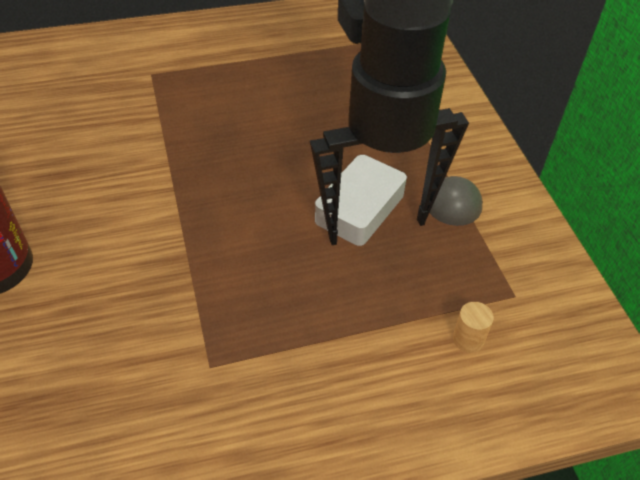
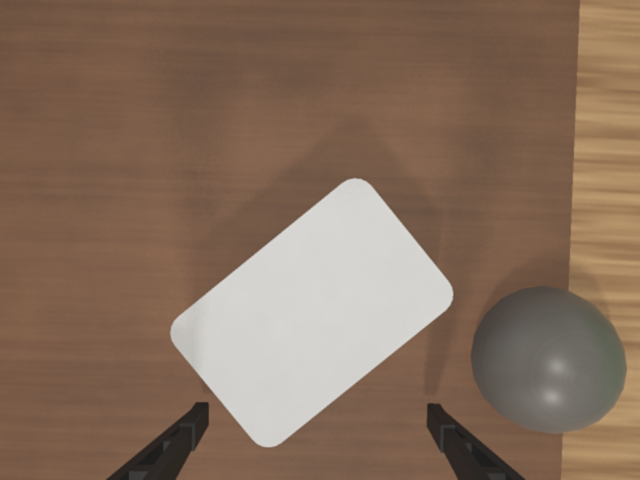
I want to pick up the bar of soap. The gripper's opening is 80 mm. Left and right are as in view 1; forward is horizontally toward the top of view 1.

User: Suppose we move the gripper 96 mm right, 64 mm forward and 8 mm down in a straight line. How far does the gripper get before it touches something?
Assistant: About 12 mm
